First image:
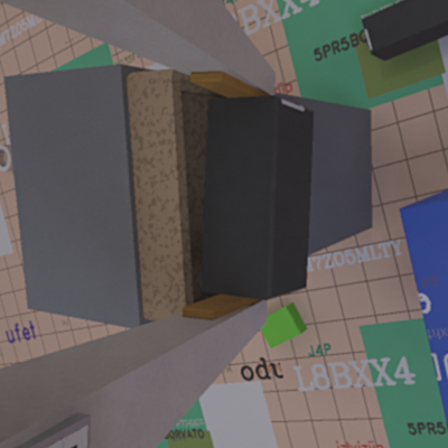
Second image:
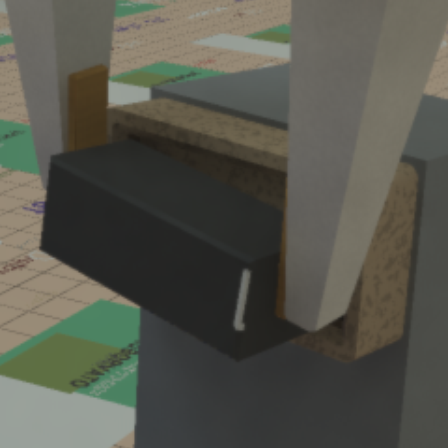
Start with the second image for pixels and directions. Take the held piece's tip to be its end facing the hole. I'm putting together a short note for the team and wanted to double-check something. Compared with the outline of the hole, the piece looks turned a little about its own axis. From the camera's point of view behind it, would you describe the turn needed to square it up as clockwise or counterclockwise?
Counterclockwise
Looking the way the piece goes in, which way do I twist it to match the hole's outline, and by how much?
Counterclockwise, 7°
